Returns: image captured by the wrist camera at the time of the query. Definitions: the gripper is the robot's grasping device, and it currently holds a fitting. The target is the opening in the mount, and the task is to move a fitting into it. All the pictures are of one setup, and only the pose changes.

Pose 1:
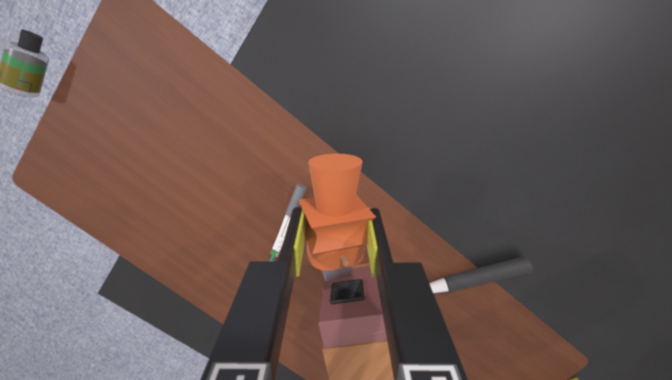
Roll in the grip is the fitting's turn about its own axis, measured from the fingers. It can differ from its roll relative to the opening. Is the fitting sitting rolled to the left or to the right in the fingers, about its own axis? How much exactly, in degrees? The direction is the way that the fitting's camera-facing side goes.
18 deg right
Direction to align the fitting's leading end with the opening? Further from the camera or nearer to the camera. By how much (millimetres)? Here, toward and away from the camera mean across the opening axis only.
6.1 mm further
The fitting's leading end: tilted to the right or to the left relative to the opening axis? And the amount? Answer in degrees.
10 deg left
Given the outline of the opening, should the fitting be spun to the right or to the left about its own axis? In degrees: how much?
19 deg left
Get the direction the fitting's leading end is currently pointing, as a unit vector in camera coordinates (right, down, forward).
[-0.01, 0.91, 0.42]

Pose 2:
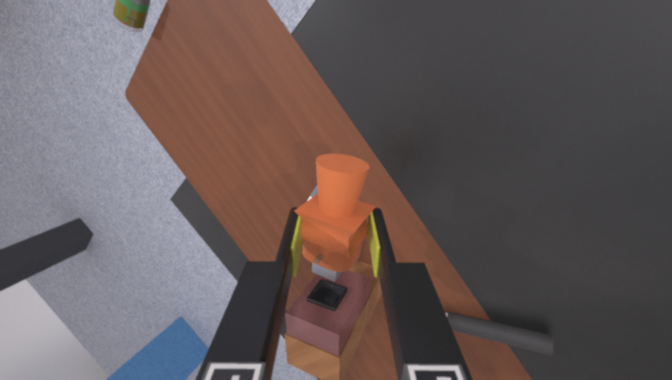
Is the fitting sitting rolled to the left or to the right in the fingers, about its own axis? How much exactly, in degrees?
26 deg left
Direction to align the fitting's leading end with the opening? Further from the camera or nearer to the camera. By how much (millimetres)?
6.7 mm further
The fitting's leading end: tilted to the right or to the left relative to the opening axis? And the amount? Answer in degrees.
6 deg left
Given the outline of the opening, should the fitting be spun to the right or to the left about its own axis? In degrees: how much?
1 deg right
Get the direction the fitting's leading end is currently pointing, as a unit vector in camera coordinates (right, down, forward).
[-0.11, 0.89, 0.44]

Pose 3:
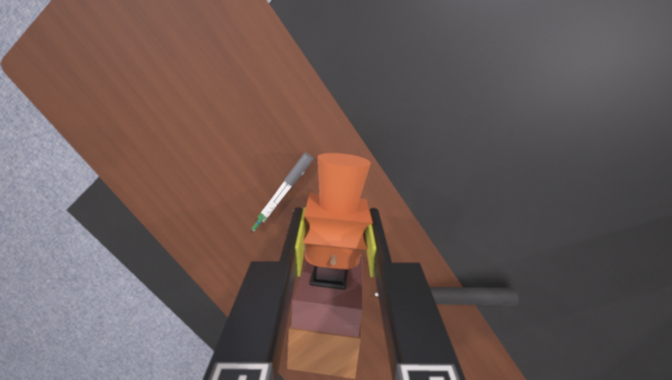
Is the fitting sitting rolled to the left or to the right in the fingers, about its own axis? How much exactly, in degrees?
0 deg
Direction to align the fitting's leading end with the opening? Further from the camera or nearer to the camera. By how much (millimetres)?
0.0 mm
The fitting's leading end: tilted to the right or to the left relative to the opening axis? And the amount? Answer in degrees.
2 deg left
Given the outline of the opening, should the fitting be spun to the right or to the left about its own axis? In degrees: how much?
5 deg left
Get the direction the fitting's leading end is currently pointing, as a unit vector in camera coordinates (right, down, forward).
[-0.11, 0.93, 0.35]

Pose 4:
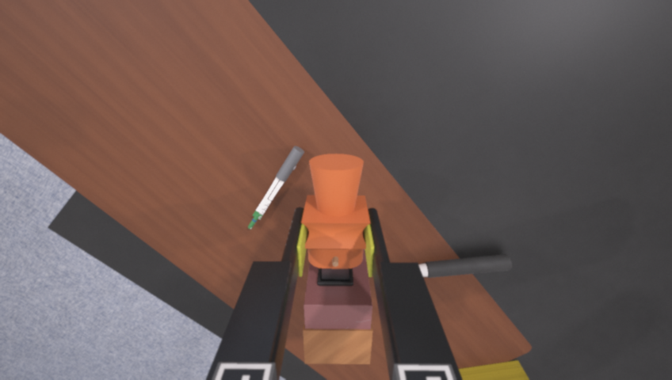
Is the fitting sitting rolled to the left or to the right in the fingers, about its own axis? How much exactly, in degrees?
0 deg
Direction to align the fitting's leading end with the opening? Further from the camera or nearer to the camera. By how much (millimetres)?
0.0 mm
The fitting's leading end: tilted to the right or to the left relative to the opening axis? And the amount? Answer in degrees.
0 deg
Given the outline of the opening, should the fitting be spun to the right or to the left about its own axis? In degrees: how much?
0 deg
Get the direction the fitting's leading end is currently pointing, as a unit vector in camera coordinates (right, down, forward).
[-0.01, 0.91, 0.42]

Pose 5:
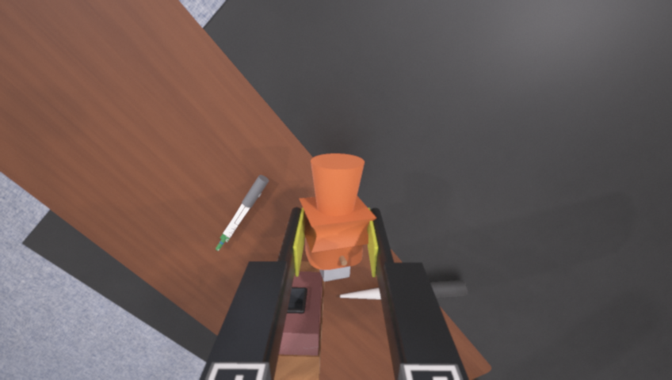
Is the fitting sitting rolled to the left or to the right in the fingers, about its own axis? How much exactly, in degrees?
18 deg right
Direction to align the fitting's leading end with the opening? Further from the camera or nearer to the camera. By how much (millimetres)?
4.5 mm further
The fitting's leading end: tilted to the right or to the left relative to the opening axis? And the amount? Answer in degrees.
0 deg
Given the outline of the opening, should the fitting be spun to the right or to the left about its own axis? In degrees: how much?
18 deg left
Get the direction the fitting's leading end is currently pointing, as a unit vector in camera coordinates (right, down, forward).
[-0.04, 0.91, 0.41]

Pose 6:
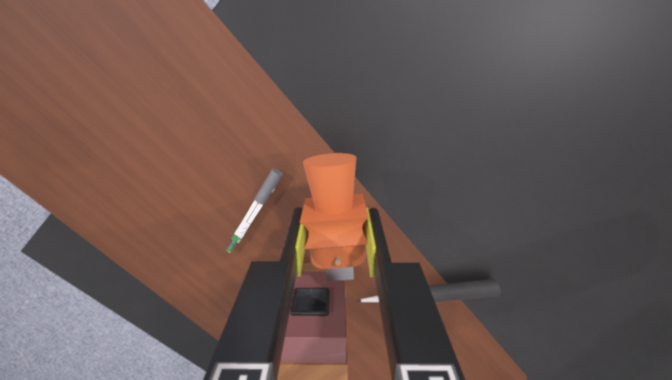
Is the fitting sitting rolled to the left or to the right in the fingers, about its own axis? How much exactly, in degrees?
1 deg right
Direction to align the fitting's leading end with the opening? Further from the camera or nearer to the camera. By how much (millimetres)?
11.0 mm nearer
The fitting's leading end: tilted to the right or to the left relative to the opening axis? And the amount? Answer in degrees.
5 deg right
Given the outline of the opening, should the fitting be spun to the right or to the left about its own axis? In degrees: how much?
1 deg left
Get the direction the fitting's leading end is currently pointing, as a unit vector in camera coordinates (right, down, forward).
[0.08, 0.93, 0.36]

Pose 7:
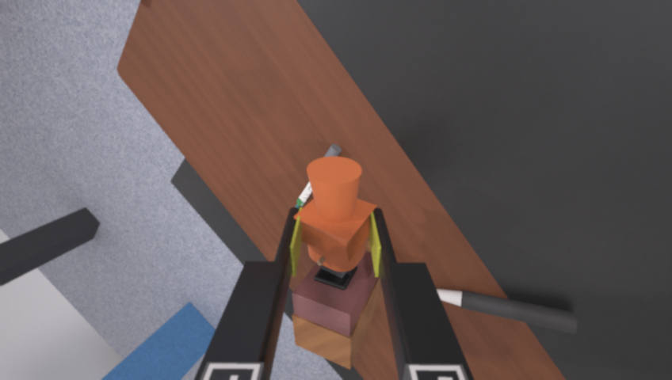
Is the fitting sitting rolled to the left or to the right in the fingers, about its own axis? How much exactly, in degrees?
31 deg left
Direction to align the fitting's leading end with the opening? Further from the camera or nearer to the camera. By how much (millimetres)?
2.3 mm nearer
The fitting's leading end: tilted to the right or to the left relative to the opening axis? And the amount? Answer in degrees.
1 deg right
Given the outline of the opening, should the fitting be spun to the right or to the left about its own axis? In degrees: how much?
7 deg right
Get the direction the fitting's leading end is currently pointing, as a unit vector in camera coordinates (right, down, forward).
[0.03, 0.81, 0.58]

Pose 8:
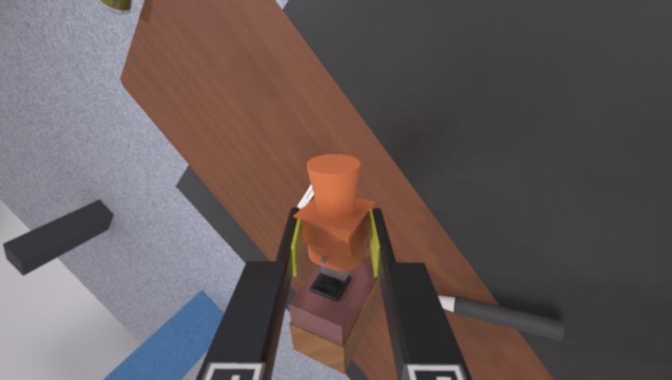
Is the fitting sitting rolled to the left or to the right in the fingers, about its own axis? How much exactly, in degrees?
27 deg left
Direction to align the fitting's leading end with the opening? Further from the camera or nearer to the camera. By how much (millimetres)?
5.9 mm further
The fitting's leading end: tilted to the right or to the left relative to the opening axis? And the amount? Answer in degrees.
0 deg
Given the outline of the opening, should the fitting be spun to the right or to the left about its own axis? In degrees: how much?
1 deg right
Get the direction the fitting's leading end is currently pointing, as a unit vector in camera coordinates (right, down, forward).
[0.04, 0.88, 0.47]
